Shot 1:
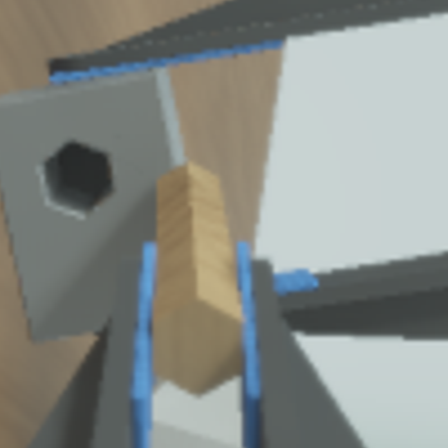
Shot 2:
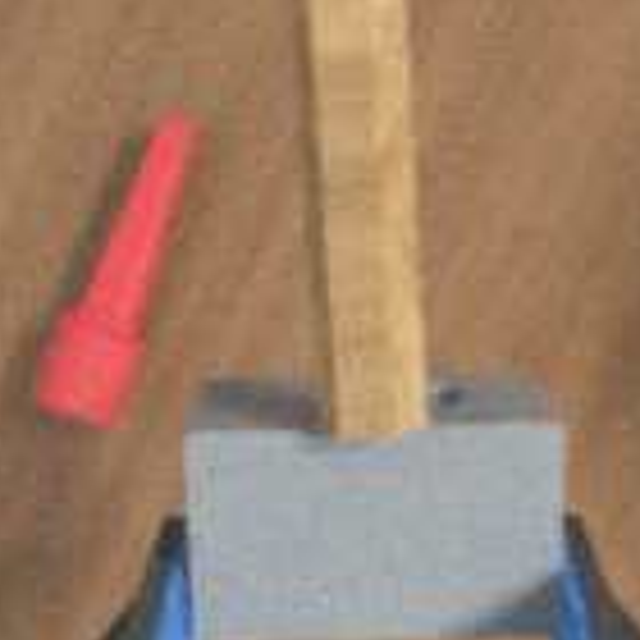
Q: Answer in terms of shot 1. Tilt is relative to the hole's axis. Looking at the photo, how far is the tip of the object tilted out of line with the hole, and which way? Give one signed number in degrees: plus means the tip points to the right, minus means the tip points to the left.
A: -3°

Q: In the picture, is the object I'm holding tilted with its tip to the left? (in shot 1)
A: Yes

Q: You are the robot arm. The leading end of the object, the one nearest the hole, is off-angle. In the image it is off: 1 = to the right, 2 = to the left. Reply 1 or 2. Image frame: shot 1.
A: 2

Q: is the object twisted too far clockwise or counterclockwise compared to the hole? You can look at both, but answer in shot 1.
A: clockwise

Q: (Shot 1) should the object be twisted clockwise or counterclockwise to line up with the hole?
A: counterclockwise

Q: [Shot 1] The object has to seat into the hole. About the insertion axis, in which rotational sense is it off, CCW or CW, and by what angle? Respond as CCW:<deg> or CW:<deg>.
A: CW:11

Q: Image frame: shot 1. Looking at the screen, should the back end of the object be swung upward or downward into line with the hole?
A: upward

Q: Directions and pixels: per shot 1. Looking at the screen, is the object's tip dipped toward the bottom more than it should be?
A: No

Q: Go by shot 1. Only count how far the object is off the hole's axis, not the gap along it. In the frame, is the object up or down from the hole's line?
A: It's down from the line in the frame.

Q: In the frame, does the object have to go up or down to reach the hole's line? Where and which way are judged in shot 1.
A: It has to go up in the frame.

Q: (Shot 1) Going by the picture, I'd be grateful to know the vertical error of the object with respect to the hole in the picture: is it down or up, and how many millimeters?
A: Down, 1.9 mm

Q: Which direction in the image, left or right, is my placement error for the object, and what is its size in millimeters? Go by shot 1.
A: Right, 13.8 mm

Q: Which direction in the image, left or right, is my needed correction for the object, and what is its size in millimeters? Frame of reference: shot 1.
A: Left, 13.8 mm
